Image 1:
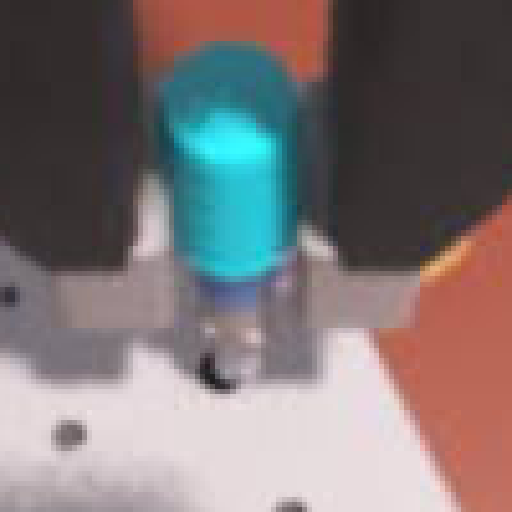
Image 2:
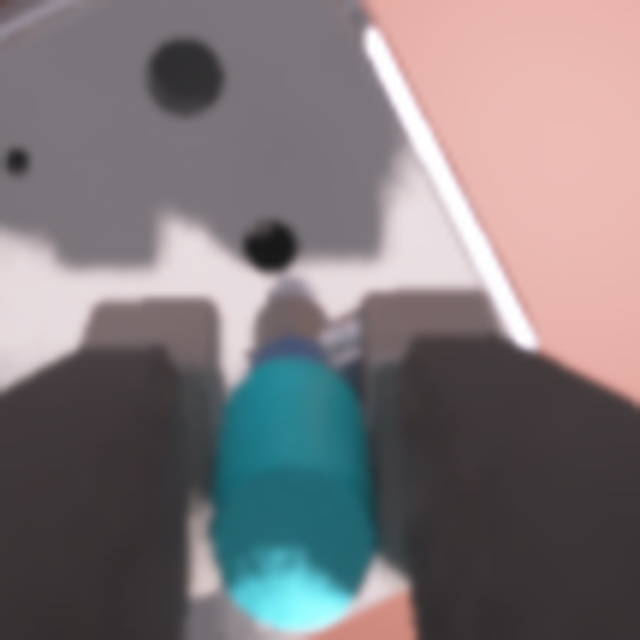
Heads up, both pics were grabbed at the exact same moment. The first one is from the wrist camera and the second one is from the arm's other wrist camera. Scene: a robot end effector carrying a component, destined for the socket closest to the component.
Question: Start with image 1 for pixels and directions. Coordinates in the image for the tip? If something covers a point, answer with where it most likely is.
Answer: [238, 361]
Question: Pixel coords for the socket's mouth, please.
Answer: [222, 371]
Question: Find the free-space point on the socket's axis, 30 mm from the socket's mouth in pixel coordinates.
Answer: [215, 264]
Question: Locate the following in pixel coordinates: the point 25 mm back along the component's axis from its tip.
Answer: [235, 268]
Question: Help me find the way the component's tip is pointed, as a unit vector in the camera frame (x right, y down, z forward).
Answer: [0.00, 0.31, 0.95]
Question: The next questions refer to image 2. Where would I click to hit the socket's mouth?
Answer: [270, 248]
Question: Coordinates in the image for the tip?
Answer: [292, 301]
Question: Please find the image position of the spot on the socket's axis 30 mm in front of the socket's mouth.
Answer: [267, 337]
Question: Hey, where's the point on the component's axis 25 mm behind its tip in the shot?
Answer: [292, 388]
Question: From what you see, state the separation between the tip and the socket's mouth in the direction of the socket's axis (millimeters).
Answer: 10.0
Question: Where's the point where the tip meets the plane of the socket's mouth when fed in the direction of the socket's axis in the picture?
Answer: [292, 273]
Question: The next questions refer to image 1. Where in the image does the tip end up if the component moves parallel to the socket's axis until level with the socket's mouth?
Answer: [239, 392]
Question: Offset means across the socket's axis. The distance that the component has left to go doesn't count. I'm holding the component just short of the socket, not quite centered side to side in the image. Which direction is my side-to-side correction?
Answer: Leftward.
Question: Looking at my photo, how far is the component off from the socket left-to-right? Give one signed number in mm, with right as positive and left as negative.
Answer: +1.9 mm
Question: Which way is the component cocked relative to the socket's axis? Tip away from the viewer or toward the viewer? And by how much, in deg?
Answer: 0°
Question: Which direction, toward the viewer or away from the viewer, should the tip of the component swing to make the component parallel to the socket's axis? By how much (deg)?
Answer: 0°
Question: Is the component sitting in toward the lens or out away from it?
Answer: in
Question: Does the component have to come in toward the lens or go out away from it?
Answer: out
